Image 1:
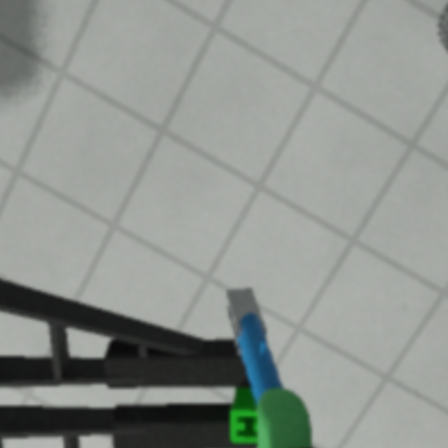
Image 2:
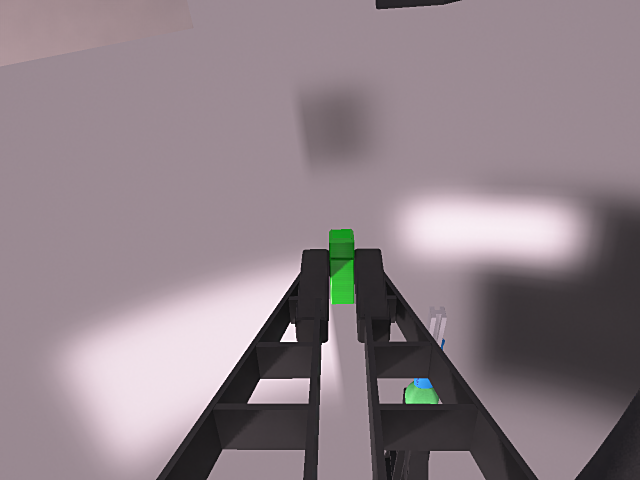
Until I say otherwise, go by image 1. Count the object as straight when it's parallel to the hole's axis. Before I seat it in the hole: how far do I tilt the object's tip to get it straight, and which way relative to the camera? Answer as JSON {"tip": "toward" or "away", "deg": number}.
{"tip": "toward", "deg": 2}
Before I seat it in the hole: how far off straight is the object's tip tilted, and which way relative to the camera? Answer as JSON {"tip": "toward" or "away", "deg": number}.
{"tip": "away", "deg": 2}
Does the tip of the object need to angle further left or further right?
Further right
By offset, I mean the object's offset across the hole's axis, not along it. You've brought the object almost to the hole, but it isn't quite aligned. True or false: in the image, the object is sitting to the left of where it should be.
True
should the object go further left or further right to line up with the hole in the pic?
further right
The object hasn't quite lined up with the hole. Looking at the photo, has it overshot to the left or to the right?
It has overshot to the left.
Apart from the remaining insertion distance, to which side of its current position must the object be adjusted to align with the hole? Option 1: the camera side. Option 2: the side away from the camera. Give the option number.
2
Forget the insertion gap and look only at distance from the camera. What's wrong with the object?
Too close to the camera.
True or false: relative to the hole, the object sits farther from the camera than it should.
False
